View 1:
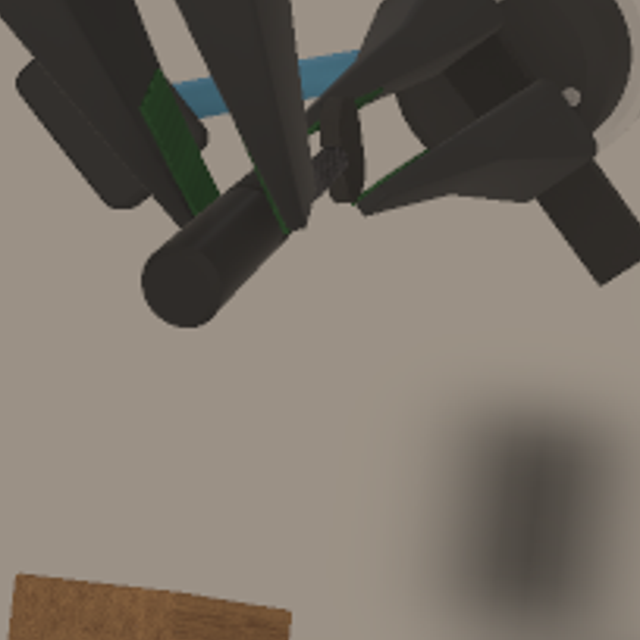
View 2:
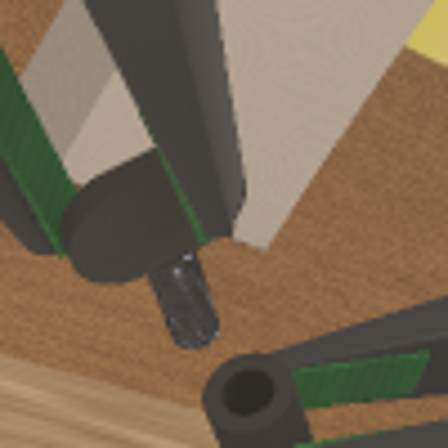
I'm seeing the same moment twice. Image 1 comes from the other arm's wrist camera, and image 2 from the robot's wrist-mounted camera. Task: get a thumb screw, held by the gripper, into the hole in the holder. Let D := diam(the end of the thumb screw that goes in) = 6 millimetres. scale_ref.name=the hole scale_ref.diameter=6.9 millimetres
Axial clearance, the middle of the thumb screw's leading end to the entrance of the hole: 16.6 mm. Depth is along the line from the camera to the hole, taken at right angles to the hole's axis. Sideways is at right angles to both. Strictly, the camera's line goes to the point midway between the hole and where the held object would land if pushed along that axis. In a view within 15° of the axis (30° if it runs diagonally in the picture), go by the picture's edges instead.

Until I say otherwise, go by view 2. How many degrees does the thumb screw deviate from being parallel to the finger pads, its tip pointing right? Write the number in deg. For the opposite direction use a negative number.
-6

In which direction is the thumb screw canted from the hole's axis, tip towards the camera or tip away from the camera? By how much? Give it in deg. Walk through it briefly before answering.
Tip at [196, 330]
20 mm back along its center line: [156, 221]
If it were straight, that would be at [153, 221]
The difference has a component of 1.4 px towards the camera
At about 6.95 px/mm, that's 1.4 / 6.95 = 0.2 mm
Its rear end leans asin(0.2 / 20) = 1° that way, so its tip points away from the camera
Answer: 1° away
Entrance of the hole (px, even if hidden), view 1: [274, 198]
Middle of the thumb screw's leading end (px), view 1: [306, 186]
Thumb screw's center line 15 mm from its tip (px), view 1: [332, 160]
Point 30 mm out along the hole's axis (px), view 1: [332, 146]
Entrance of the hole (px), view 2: [247, 392]
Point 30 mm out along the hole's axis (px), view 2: [191, 241]
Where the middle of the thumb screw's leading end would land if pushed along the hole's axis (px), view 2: [227, 408]
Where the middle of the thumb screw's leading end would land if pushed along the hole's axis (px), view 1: [273, 218]
